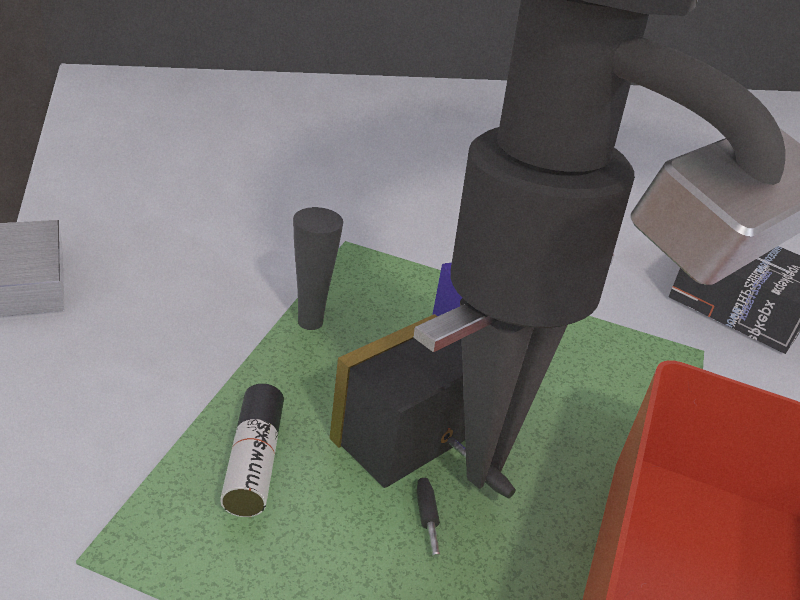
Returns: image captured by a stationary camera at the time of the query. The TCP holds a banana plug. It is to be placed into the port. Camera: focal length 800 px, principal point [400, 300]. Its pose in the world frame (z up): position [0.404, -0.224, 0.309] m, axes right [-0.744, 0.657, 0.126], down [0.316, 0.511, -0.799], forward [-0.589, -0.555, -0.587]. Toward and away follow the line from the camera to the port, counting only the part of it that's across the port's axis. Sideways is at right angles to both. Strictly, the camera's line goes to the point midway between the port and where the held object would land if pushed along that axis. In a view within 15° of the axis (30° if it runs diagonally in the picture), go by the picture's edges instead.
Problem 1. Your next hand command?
It's lined up and straight, so guide it straight in.
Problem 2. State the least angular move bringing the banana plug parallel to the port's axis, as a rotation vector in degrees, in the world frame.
[0, 0, 0]
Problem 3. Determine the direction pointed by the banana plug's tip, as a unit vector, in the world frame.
[0.00, -1.00, 0.00]
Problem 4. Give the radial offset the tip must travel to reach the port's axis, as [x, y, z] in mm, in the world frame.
[0.0, 0.0, 0.3]
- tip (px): [449, 438]
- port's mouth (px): [446, 436]
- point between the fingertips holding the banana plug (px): [482, 478]
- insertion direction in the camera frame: [-0.66, -0.51, 0.55]
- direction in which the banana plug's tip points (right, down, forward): [-0.66, -0.51, 0.55]
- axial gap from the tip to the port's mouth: 2 mm
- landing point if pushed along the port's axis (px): [446, 436]
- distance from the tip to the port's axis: 0 mm
